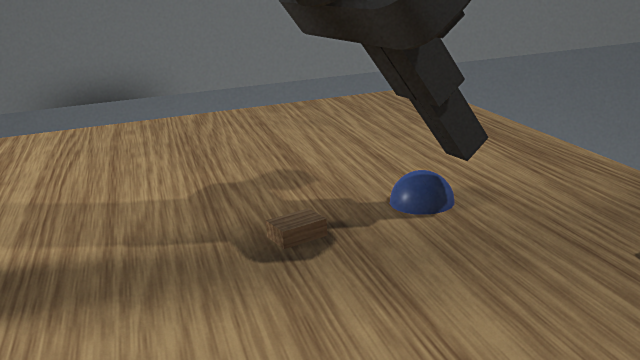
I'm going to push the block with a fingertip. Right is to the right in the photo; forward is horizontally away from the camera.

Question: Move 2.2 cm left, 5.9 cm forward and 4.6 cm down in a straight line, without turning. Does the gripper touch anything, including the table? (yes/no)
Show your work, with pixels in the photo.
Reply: Path of the gripper's tip: (468, 147) to (421, 183)
Height above the table: 5.1 cm to 0.4 cm
After 3.7 cm, a finger hits the dome at (424, 171).
Answer: yes
